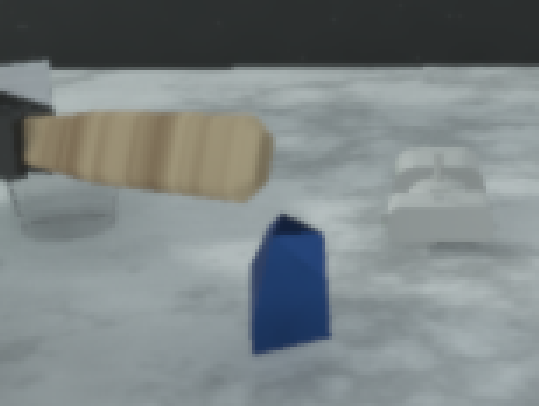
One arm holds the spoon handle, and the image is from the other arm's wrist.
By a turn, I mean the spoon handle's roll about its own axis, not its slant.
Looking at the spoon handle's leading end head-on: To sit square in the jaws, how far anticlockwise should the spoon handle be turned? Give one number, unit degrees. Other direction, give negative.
+18
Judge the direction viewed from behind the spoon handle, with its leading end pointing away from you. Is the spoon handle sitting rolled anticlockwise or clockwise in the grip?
anticlockwise
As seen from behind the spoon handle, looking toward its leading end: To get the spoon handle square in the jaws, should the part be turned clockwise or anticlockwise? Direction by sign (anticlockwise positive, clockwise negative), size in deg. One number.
-18
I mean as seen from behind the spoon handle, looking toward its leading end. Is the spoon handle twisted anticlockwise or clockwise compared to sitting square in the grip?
anticlockwise
